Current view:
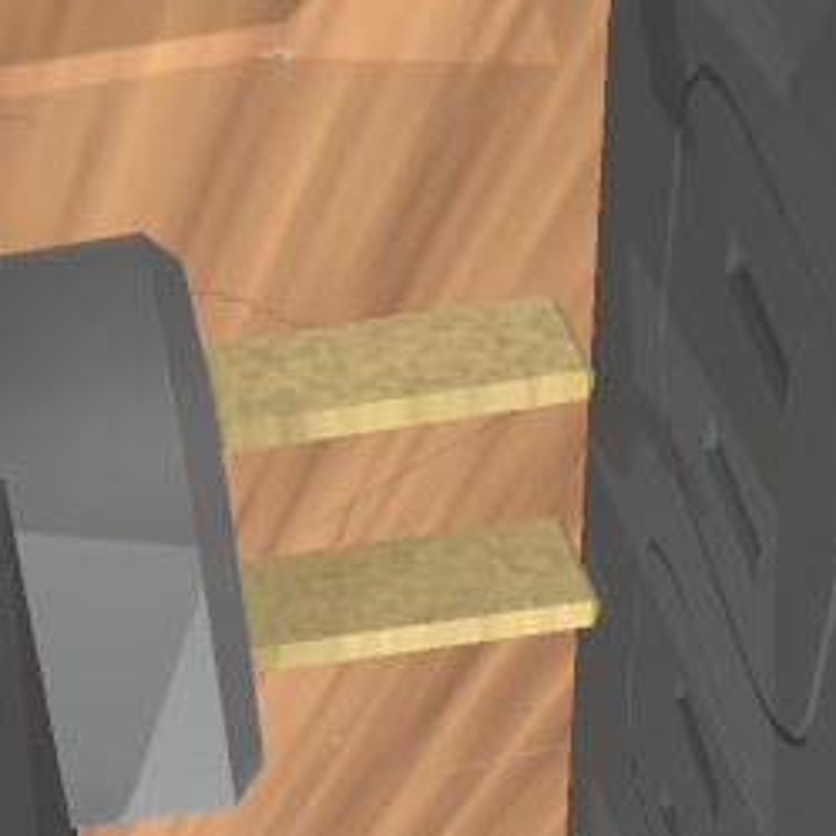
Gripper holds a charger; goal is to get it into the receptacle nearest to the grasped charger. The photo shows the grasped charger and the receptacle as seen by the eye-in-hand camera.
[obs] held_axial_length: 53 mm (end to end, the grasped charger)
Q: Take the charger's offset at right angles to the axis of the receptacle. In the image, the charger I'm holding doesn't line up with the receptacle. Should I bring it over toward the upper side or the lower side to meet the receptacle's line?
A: upper

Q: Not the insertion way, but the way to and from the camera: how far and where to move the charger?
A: 1.3 mm closer to the camera

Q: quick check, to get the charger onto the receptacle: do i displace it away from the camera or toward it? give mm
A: toward the camera, 1.3 mm

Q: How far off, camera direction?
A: 1.3 mm too far from the camera.
